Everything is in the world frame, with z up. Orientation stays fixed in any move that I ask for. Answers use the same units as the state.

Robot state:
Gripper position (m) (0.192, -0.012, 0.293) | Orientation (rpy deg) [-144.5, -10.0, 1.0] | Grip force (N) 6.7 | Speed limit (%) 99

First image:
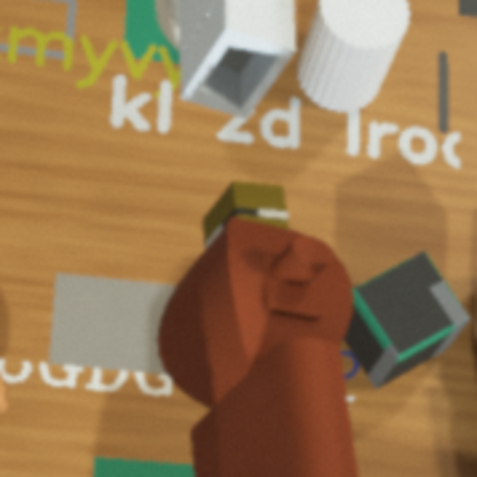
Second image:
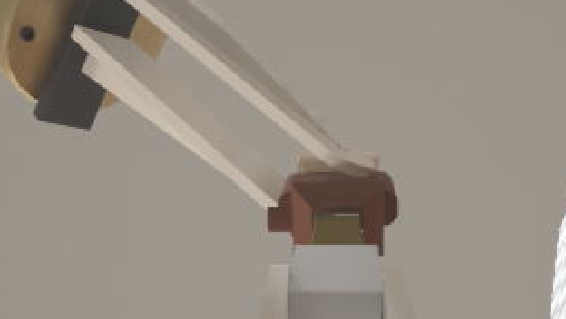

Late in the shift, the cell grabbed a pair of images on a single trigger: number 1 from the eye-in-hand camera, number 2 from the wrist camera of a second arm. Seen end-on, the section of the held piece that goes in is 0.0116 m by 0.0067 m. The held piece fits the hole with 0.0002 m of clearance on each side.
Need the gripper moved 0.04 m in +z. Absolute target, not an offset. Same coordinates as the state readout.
(0.192, -0.012, 0.333)
